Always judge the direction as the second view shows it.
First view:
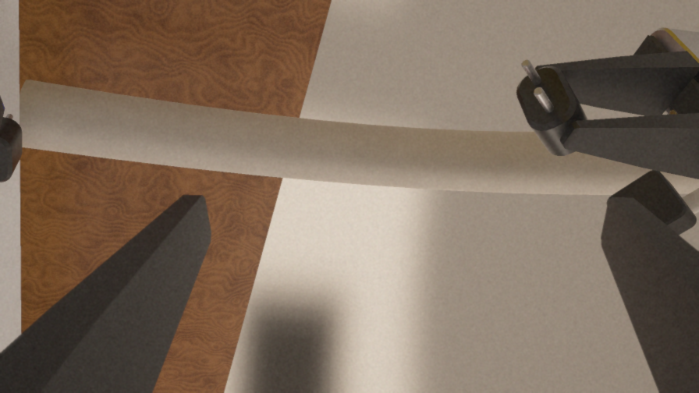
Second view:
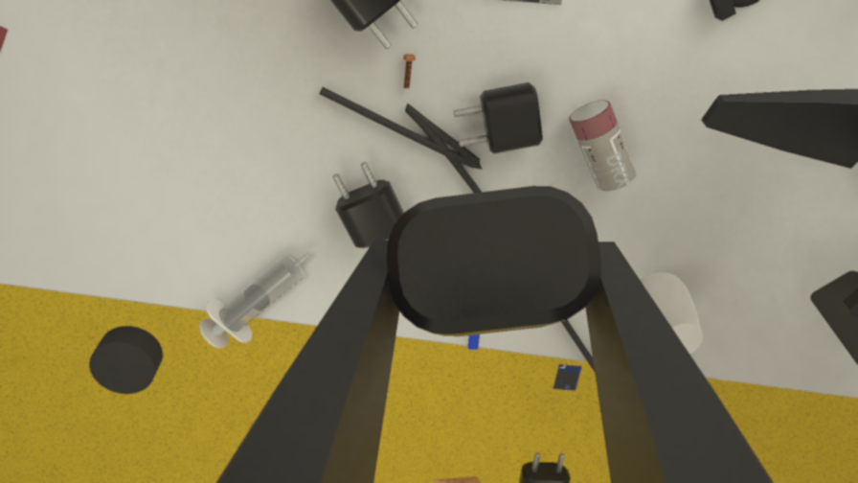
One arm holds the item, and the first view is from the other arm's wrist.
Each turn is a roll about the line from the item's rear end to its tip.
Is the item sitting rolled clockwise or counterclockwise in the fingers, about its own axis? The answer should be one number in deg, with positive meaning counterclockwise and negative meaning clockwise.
7

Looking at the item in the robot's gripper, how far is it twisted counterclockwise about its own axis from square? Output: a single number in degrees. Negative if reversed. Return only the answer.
7
